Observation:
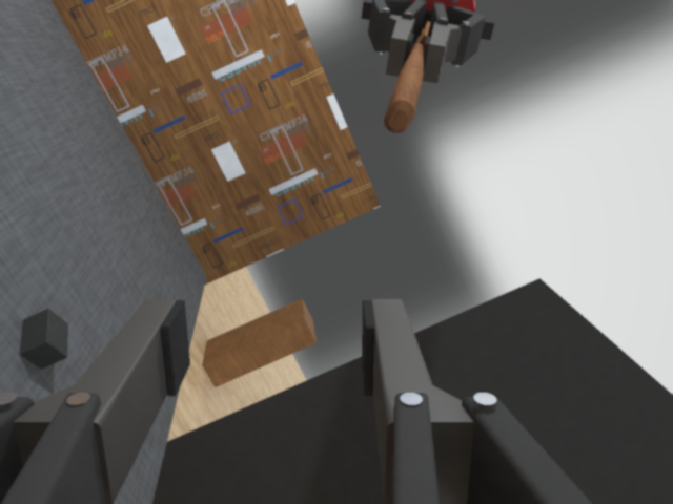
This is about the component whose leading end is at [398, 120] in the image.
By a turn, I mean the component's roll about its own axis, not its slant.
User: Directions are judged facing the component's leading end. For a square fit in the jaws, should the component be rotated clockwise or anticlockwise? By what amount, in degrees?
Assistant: anticlockwise, 19.8°

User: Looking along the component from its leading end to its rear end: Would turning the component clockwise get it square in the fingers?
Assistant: no

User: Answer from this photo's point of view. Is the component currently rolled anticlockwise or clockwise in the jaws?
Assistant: clockwise
